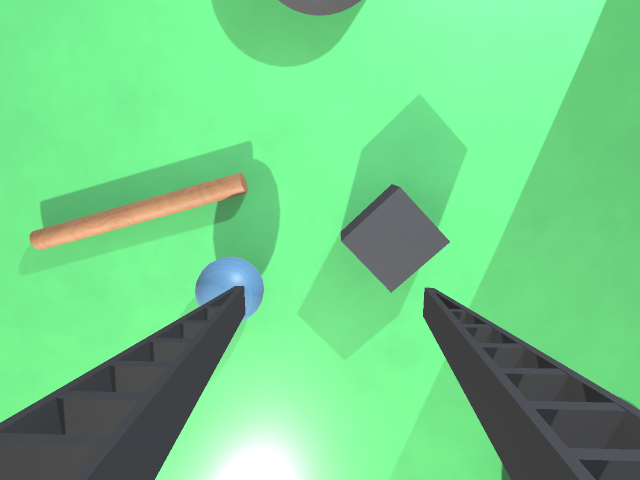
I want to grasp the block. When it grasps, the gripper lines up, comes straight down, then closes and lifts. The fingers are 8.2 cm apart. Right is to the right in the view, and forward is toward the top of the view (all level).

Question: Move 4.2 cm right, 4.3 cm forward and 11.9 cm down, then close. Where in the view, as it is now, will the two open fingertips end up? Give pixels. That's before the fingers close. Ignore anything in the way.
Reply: (335, 188) and (445, 188)

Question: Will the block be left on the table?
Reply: Yes.

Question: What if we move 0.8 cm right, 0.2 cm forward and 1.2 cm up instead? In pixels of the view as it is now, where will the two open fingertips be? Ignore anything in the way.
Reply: (257, 306) and (451, 308)

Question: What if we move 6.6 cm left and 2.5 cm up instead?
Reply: (67, 320) and (270, 323)

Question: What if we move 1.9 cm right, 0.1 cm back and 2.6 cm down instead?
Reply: (292, 284) and (448, 285)
